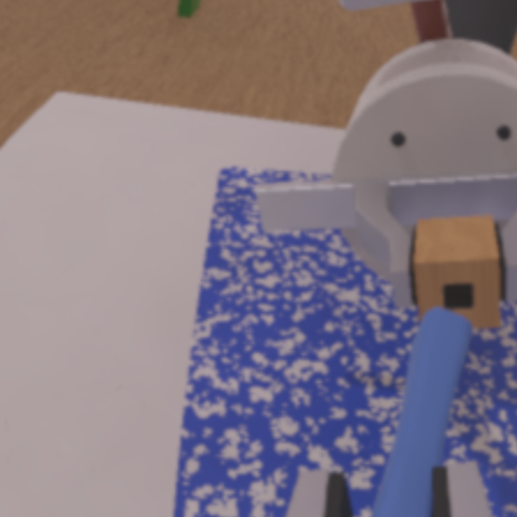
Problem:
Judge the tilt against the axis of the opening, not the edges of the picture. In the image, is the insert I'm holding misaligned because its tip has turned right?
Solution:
Yes

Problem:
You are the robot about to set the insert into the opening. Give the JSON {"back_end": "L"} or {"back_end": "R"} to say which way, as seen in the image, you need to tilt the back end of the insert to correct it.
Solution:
{"back_end": "R"}

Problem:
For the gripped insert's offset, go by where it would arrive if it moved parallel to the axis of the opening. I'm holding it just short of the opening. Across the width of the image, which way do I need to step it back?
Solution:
To the right.

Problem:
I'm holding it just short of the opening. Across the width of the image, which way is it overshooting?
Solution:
To the left.

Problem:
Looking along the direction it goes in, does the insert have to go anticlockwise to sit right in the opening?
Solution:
Yes

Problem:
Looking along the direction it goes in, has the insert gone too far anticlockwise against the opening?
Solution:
No

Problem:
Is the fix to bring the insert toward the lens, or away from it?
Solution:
Away from the lens, 10.3 mm.

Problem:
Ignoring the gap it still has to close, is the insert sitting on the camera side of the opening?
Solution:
Yes

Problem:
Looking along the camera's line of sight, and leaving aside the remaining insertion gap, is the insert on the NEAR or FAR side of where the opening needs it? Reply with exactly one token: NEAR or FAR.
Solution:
NEAR
